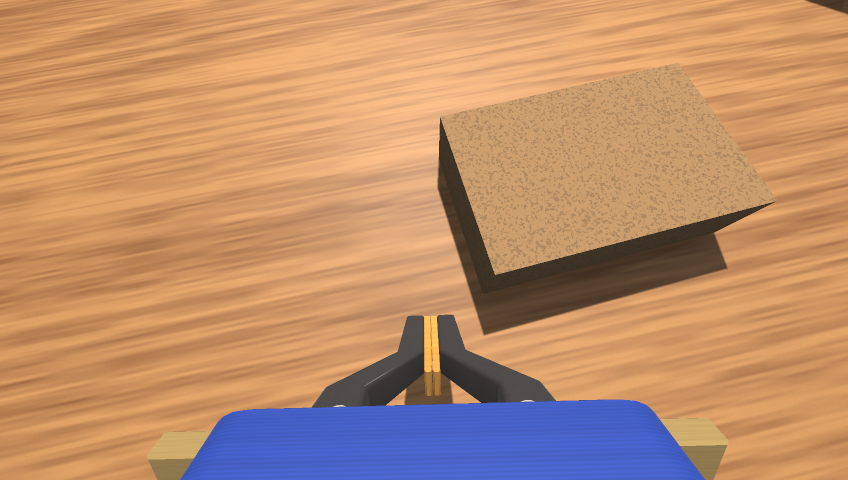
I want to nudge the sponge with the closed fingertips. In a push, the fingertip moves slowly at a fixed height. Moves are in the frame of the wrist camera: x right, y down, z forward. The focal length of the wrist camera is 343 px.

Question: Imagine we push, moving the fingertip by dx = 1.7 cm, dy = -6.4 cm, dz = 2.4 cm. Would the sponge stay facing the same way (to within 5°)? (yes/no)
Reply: no

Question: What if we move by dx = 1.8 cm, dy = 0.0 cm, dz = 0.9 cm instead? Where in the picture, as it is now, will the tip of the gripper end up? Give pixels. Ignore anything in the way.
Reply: [479, 320]

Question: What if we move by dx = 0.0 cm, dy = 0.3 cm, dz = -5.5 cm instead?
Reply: [436, 422]

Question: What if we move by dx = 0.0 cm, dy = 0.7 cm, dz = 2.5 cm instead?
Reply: [429, 329]

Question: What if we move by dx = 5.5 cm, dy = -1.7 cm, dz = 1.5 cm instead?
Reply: [575, 271]

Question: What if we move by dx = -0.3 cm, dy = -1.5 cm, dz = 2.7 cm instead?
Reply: [423, 274]

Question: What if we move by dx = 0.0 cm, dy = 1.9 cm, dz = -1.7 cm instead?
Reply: [432, 409]
